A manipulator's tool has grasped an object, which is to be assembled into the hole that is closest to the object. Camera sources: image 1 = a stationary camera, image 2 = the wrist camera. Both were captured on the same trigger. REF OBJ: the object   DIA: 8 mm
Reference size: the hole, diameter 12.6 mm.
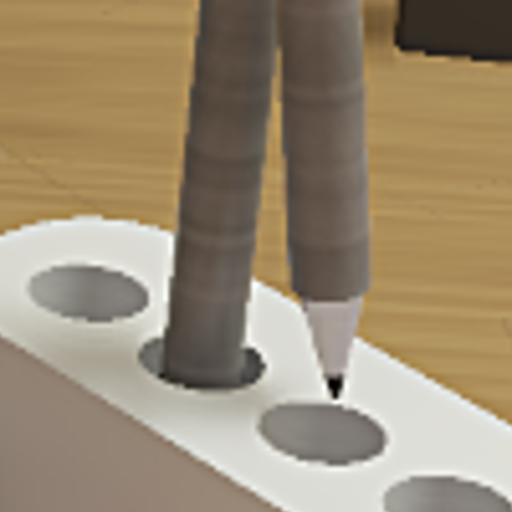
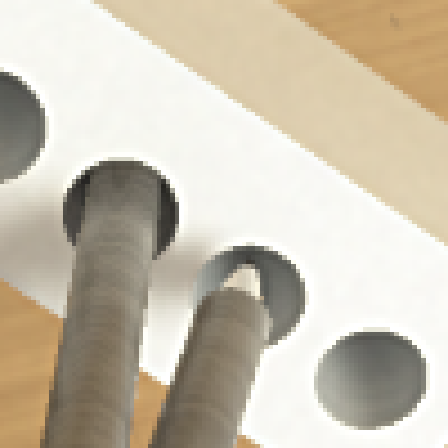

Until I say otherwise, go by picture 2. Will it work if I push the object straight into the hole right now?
No. Tilt the object's tail end 8° right and 3° closer to the camera, pivoting on its leading end. Move the object 5 mm farther from the camera. Then slide it straight in.
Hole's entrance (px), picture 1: (322, 432)
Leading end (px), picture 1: (335, 398)
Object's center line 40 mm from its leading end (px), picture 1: (319, 28)
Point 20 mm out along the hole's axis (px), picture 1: (344, 249)
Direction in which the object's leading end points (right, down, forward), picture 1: [0.11, 0.91, 0.40]
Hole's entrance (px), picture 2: (248, 299)
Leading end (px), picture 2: (251, 261)
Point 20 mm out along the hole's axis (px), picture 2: (243, 389)
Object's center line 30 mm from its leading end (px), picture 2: (202, 413)
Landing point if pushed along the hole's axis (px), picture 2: (251, 256)
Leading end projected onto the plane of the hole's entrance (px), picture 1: (334, 409)
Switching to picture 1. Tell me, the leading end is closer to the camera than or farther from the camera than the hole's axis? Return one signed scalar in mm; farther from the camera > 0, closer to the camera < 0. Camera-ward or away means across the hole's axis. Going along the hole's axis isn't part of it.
5
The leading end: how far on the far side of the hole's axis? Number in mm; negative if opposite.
5
